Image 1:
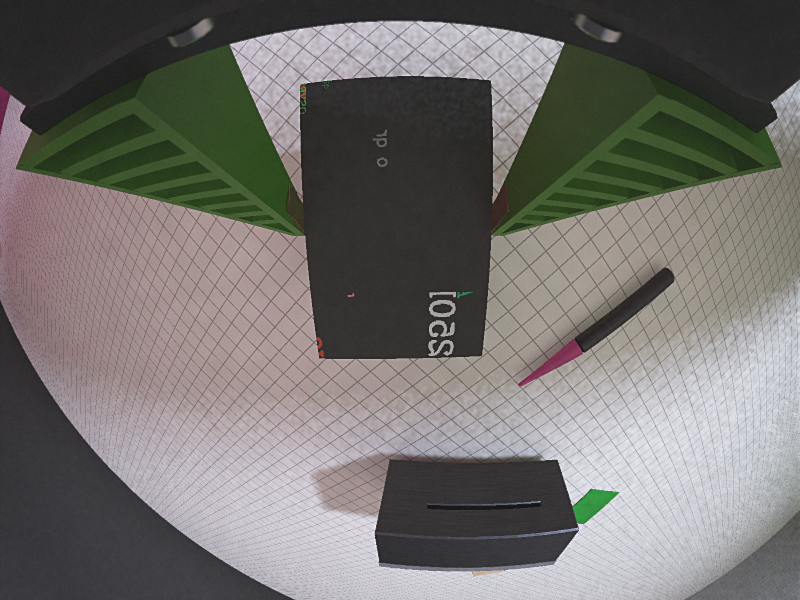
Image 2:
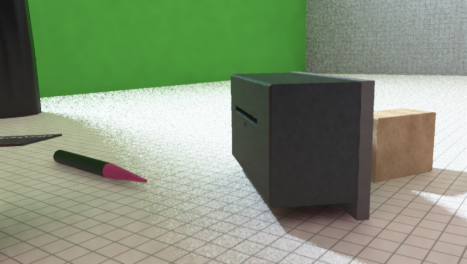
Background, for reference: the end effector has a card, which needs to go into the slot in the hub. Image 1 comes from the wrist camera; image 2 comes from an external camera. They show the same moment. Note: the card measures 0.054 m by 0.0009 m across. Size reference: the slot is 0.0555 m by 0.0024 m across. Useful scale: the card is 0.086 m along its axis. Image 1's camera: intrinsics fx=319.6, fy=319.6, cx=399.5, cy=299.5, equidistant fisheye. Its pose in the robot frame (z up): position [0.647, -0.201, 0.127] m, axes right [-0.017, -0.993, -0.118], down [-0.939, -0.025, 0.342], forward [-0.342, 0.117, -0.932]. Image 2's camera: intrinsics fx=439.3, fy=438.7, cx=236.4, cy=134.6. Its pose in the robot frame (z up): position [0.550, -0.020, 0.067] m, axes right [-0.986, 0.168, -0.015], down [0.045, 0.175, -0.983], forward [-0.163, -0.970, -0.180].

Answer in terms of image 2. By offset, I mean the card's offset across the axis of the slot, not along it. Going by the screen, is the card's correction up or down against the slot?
The correction is up on the screen.
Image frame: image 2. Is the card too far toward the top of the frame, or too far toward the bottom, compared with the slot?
Too far toward the bottom
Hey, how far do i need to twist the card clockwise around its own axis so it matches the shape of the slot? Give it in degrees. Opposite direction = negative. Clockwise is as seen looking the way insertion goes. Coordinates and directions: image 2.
+7
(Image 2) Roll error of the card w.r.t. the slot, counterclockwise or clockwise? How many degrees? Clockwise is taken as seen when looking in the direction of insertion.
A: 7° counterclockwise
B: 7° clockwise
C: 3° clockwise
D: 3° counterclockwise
A
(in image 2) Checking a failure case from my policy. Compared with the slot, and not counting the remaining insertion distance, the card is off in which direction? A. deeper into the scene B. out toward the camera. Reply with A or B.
B
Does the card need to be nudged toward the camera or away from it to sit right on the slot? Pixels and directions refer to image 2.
Away from it
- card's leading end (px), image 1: (400, 358)
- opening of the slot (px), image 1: (485, 506)
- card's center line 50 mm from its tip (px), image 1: (397, 199)
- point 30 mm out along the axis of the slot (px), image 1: (496, 468)
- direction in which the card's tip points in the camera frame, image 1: [0.02, 0.94, 0.34]
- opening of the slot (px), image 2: (244, 114)
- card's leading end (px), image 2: (46, 138)
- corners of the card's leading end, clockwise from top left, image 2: (24, 142), (61, 134), (61, 136), (24, 145)
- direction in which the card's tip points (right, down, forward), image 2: [0.99, -0.04, 0.16]
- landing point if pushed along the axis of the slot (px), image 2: (263, 129)
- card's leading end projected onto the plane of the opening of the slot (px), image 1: (403, 503)
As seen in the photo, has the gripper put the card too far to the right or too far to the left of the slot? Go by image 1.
It has put it too far to the left.
